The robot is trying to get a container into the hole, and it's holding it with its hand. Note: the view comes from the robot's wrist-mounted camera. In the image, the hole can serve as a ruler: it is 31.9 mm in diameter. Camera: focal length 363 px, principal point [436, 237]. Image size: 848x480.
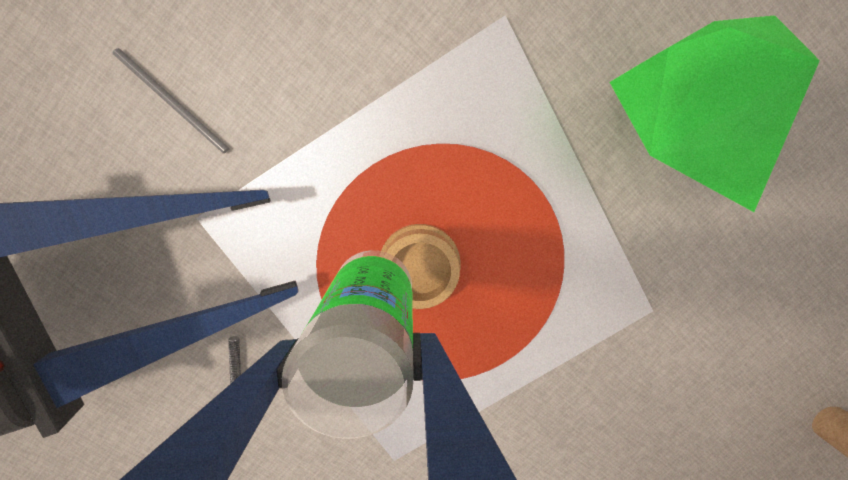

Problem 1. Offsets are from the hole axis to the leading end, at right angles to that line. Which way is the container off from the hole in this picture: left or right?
left

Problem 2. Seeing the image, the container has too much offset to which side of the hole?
The left

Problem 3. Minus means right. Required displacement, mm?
-20.0 mm

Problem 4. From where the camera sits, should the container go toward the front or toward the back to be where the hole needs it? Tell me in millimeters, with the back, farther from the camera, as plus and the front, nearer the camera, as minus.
+7.6 mm

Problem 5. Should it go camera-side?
No.
